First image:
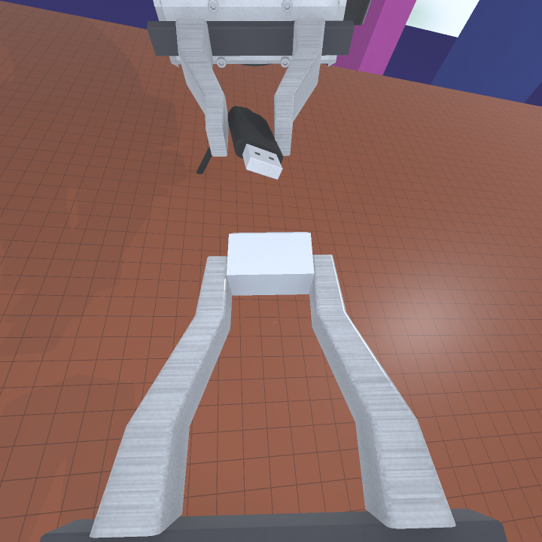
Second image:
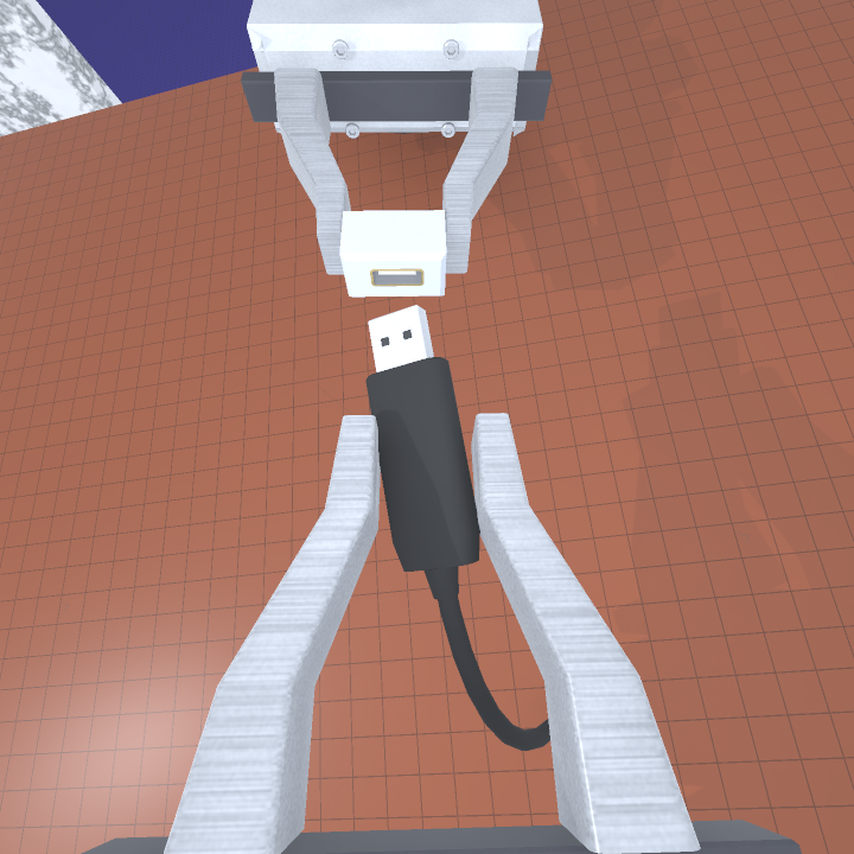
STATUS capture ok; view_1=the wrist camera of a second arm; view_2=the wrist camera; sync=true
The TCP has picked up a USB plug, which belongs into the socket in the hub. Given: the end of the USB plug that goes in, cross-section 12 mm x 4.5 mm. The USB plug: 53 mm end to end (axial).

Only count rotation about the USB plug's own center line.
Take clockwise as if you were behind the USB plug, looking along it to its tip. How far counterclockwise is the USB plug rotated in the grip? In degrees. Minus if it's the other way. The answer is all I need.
+24
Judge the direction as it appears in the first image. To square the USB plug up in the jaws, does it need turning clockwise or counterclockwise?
Counterclockwise
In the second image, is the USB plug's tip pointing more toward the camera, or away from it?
Away
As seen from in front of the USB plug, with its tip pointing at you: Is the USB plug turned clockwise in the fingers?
Yes
